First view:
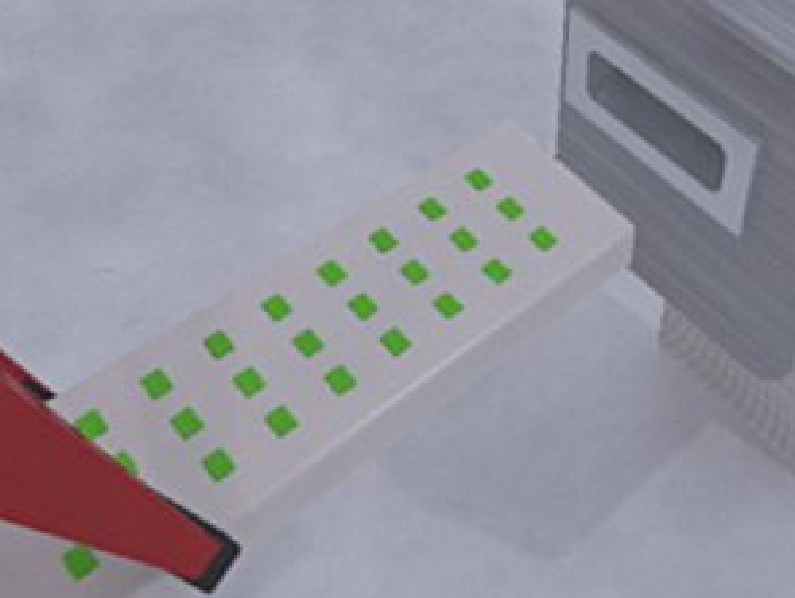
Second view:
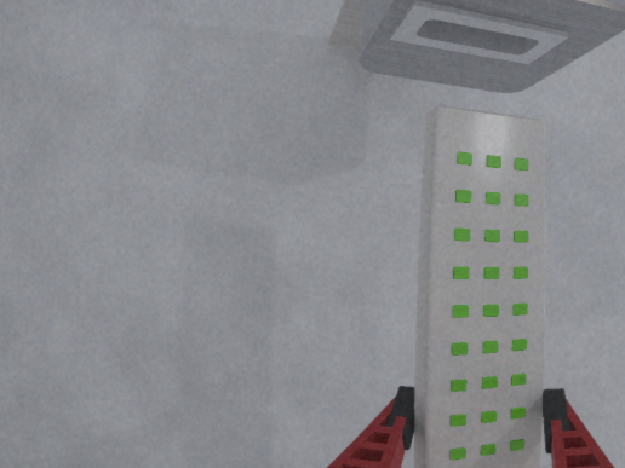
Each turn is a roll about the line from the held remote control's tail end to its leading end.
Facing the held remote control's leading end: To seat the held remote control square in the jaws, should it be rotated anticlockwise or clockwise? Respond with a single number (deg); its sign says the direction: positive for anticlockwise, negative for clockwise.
-28
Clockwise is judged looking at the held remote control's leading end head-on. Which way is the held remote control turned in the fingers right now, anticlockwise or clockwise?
anticlockwise
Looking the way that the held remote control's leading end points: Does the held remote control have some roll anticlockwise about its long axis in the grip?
no
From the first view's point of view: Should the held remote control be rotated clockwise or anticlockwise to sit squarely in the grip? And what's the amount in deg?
28° anticlockwise
